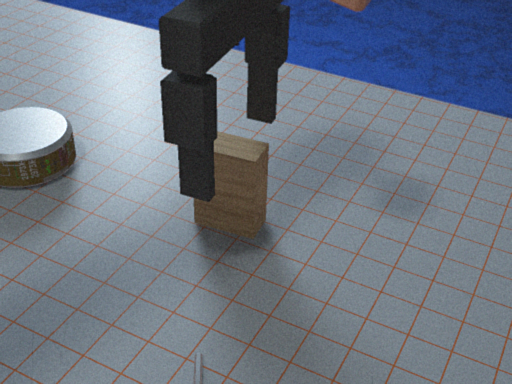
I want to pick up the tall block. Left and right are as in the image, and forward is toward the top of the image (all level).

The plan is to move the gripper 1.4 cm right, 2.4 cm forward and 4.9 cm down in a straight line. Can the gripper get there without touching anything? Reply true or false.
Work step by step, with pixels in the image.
Path of the gripper's tip: (232, 153) to (250, 187)
Height above the table: 6.7 cm to 1.8 cm
Nothing is in the way.
Answer: true
